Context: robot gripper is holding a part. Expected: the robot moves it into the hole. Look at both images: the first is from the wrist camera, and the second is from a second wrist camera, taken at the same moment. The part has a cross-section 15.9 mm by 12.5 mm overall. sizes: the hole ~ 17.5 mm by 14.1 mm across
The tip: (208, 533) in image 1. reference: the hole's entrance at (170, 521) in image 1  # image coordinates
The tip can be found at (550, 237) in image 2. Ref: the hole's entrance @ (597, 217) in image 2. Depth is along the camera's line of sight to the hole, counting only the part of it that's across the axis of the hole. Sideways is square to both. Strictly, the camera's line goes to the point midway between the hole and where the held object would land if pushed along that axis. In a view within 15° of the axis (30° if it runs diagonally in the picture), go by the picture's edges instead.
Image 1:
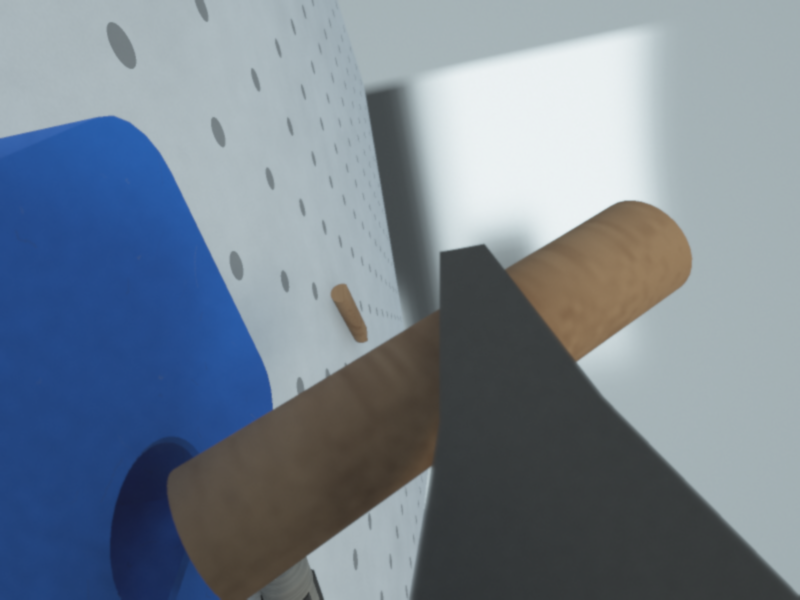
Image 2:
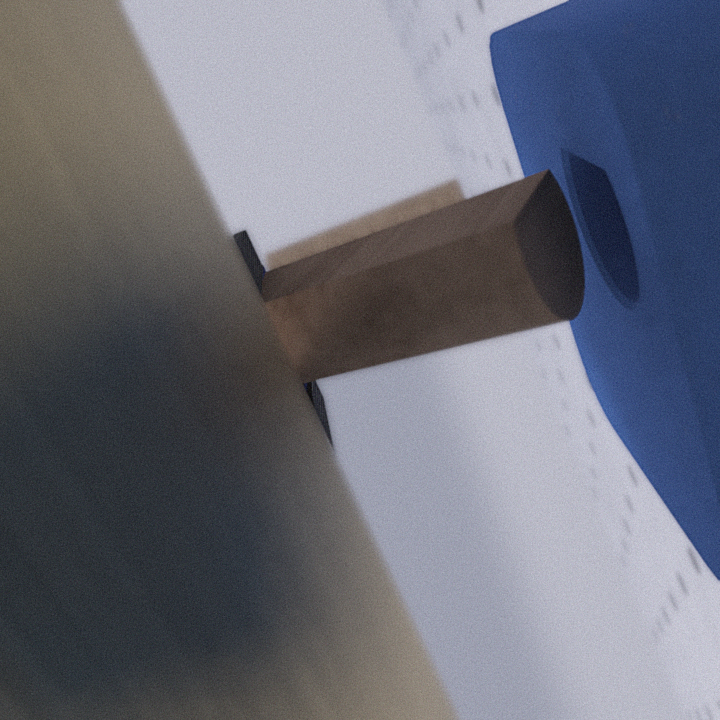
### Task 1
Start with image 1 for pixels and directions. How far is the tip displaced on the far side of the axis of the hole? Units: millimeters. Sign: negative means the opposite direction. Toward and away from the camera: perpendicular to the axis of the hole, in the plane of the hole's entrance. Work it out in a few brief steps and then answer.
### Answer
Image 1: tip at (208, 533), hole at (170, 521)
Image 2: tip at (550, 237), hole at (597, 217)
Let g be the gap along the axis, d the offset away from image 1's camera, and s the offset downward in image 1
s ≈ 1.7 mm
In image 1 it looks 3.8 mm out along the axis: 0.84 g + 0.54 d - 0.01 s = 3.8
In image 2 it looks 0.2 mm across the axis (down is positive): -0.97 d - 0.25 s = 0.2
Solving: g = 5.0 mm, d = -0.6 mm
Answer: -0.6
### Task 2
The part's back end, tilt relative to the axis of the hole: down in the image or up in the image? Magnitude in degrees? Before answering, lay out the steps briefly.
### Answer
Tip at (208, 533)
50 mm back along its center line: (546, 310)
If it were straight, that would be at (677, 468)
The difference has a component of 187.7 px up in the image
At about 8.48 px/mm, that's 187.7 / 8.48 = 22.1 mm
Its back end leans asin(22.1 / 50) = 26° that way, so its tip points down in the image
Answer: Up, 26°
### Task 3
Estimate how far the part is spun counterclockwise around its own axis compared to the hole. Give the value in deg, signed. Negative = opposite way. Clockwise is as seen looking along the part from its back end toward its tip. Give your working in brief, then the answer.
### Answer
Across its tip, its midline runs from (198, 482) to (220, 599)
Matched to the hole, that would run from (198, 482) to (220, 599)
So it's rolled about 0°
Answer: 0
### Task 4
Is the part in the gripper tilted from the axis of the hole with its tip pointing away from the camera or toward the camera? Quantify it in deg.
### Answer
Toward, 12°
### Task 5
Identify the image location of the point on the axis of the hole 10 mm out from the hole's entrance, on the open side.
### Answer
(255, 509)
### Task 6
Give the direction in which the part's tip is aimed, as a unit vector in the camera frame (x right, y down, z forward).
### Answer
[-0.83, 0.48, -0.27]
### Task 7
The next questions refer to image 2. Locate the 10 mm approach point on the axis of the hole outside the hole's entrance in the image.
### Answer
(495, 256)
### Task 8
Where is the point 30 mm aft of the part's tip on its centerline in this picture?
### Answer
(306, 312)
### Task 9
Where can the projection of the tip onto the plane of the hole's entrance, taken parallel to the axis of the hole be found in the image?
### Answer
(602, 217)
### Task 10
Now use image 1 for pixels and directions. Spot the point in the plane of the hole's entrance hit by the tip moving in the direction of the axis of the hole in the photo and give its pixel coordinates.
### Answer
(166, 539)
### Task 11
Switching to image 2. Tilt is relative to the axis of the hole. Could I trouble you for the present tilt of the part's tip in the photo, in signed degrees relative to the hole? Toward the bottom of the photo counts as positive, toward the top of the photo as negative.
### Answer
+4°
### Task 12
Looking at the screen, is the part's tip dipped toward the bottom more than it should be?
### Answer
Yes
